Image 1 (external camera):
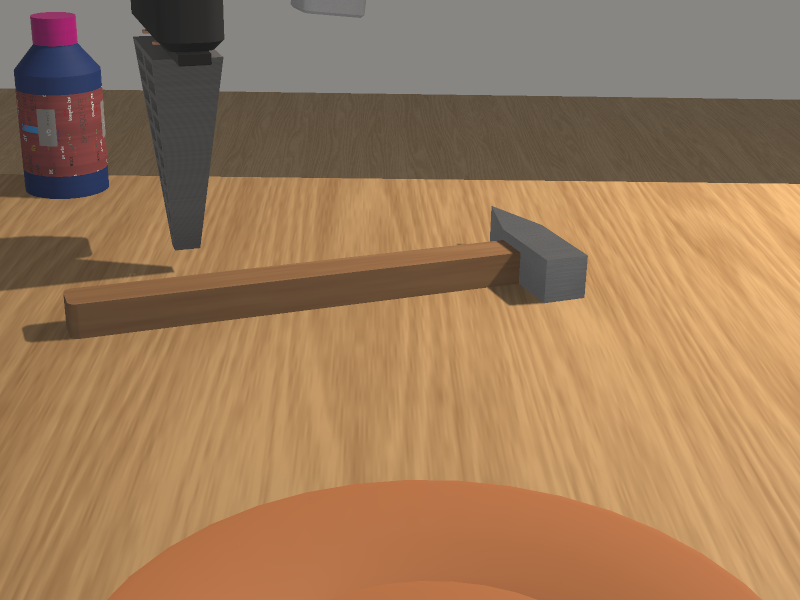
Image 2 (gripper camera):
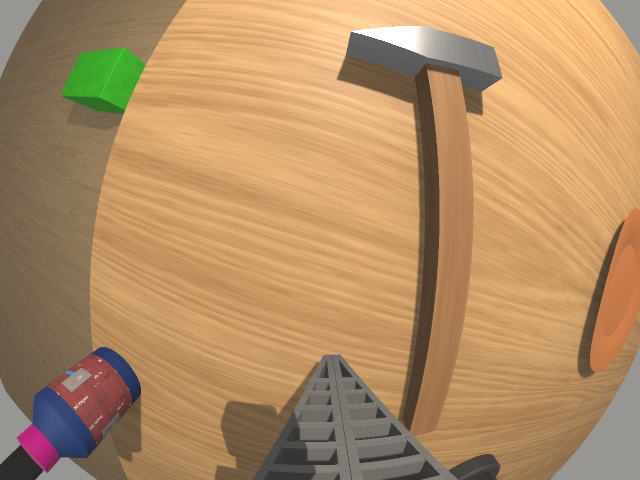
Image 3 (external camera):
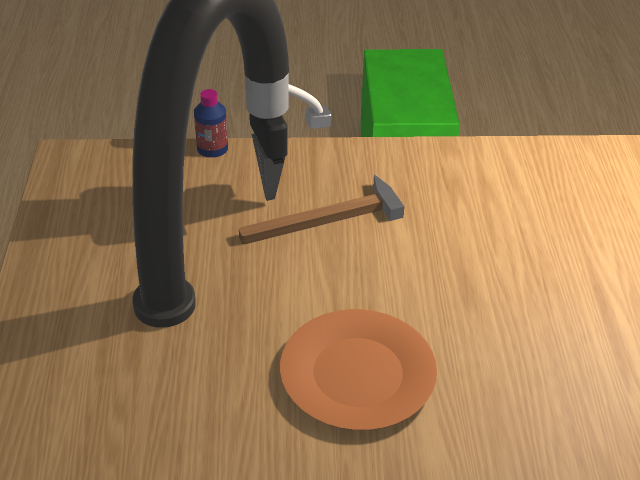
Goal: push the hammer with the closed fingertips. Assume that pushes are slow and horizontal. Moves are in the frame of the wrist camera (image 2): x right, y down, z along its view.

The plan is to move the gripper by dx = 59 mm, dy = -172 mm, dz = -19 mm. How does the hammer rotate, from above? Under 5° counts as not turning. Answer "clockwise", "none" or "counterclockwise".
none
